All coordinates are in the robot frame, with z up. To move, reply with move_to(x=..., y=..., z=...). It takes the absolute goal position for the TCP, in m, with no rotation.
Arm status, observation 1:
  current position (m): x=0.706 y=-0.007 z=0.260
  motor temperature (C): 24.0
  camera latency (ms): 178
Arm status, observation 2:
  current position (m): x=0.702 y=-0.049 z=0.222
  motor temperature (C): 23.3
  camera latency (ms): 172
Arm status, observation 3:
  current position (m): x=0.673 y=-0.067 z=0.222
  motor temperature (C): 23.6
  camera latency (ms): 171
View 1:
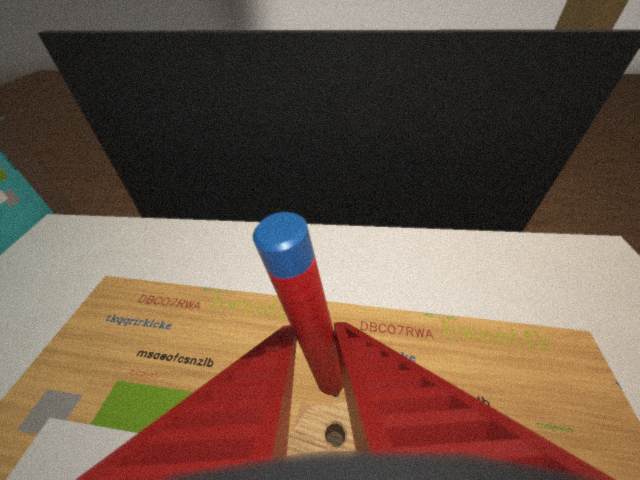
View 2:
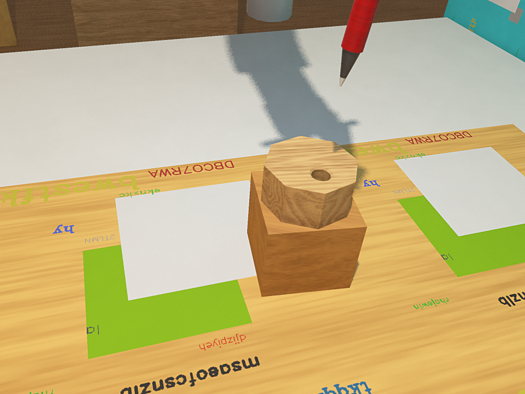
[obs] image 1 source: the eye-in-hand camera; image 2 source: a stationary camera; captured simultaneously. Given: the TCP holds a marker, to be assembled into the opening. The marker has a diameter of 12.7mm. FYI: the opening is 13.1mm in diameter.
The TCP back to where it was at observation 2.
move_to(x=0.702, y=-0.049, z=0.222)

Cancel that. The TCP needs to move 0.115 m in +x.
move_to(x=0.788, y=-0.067, z=0.222)

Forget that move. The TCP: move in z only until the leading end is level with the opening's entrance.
move_to(x=0.673, y=-0.067, z=0.157)
